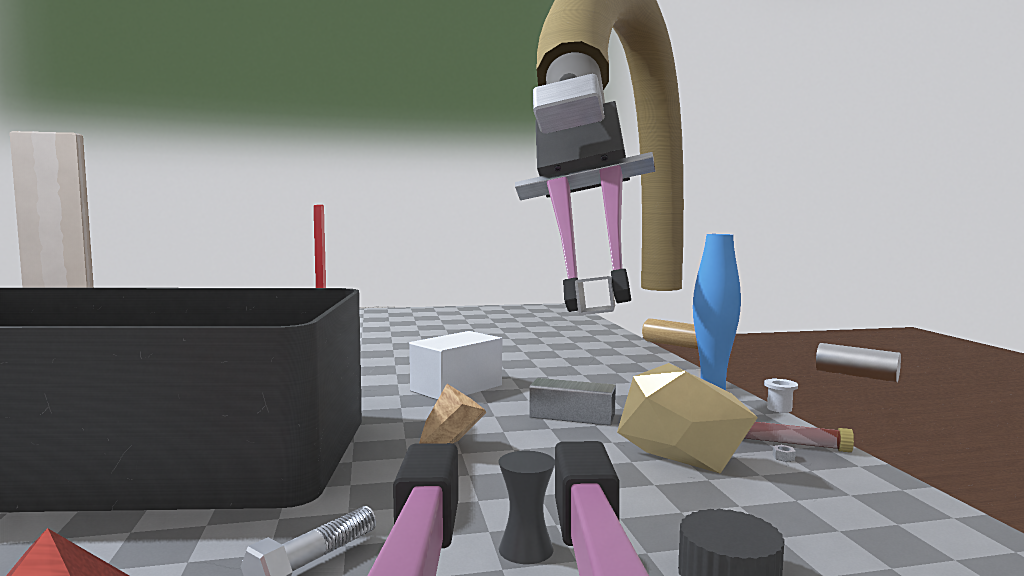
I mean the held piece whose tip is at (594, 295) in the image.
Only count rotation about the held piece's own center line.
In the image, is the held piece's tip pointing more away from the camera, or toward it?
Toward
